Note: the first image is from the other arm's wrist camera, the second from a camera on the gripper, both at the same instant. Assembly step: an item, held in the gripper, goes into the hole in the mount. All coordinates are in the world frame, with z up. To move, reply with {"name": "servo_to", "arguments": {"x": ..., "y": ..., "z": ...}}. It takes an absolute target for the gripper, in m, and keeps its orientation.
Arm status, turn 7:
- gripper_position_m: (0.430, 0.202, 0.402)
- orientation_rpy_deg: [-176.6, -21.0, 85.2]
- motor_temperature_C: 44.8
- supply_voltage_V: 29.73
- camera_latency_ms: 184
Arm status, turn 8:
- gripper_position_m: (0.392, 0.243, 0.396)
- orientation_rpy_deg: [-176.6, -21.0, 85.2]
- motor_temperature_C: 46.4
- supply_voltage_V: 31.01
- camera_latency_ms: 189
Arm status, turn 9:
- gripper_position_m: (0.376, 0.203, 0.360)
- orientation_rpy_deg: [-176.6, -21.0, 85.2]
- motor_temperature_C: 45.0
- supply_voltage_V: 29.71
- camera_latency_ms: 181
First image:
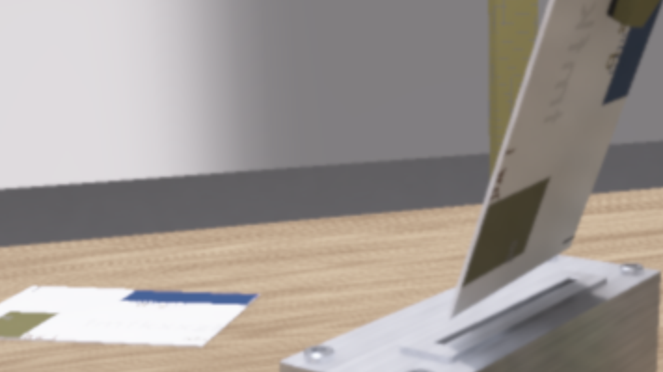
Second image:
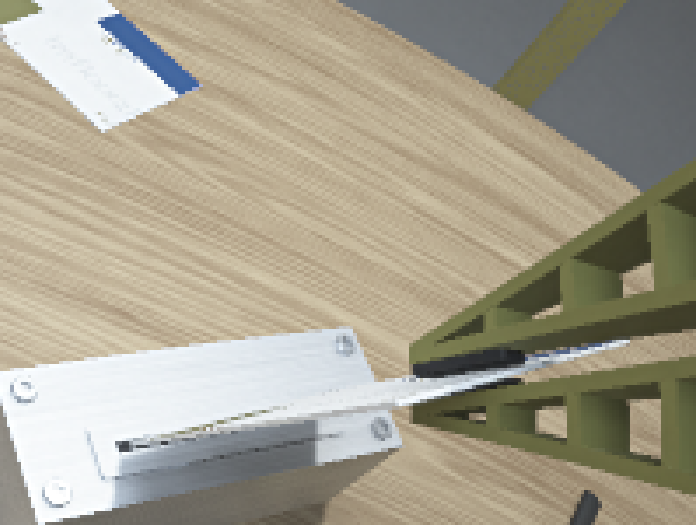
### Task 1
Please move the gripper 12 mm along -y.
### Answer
{"name": "servo_to", "arguments": {"x": 0.376, "y": 0.191, "z": 0.360}}
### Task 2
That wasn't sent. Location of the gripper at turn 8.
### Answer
(0.392, 0.243, 0.396)
